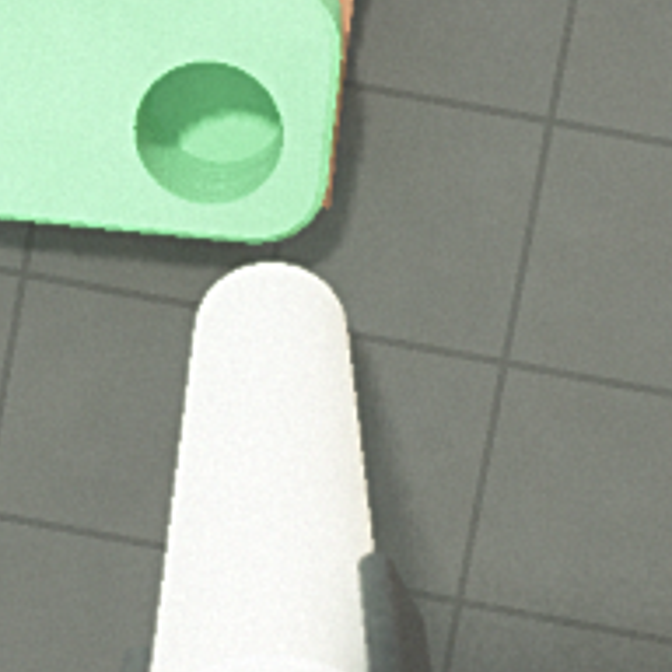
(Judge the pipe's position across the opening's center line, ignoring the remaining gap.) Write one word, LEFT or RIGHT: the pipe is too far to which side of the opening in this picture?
RIGHT

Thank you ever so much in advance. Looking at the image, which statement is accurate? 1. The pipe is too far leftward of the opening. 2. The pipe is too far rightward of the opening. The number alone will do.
2

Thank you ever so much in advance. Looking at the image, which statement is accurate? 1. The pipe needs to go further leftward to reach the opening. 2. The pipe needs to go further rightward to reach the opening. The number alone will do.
1

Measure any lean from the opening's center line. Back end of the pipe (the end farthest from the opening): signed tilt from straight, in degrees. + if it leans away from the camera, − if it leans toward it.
-2°

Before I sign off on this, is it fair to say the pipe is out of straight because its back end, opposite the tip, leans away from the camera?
No

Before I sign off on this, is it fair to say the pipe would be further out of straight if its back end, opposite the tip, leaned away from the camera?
No

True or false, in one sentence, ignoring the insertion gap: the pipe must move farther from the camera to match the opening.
False, it must not move farther from the camera.

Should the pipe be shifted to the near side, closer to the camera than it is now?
Yes

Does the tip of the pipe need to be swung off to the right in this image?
Yes.

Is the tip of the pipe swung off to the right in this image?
No.

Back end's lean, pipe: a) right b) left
a
